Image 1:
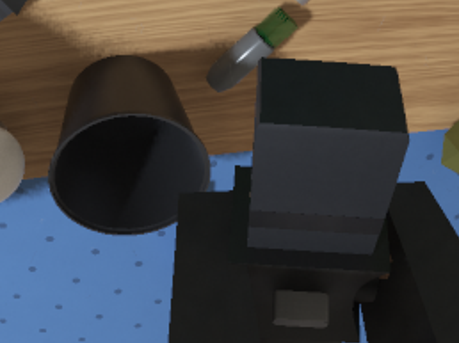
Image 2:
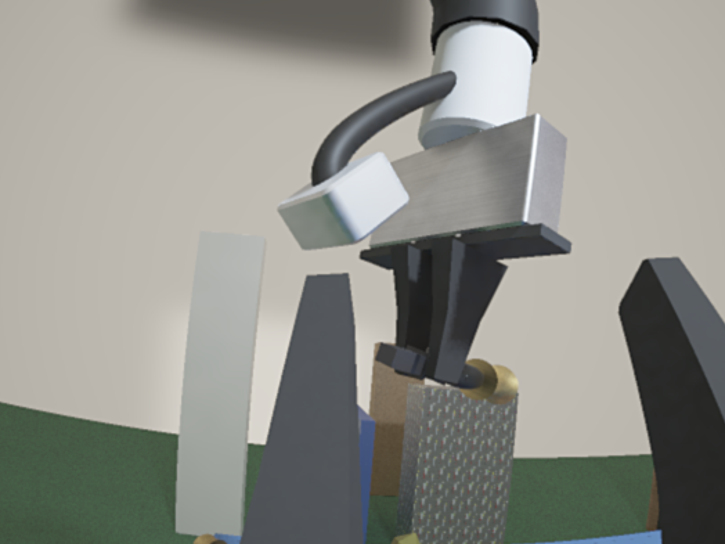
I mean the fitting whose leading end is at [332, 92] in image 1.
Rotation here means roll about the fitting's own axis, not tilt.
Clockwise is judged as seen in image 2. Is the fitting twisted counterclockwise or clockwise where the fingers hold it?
Clockwise
